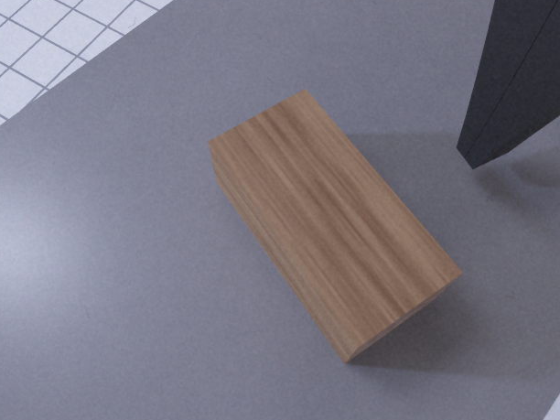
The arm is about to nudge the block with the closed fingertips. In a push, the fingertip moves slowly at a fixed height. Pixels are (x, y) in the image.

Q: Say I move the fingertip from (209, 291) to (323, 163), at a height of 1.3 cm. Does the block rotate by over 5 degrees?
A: Yes.
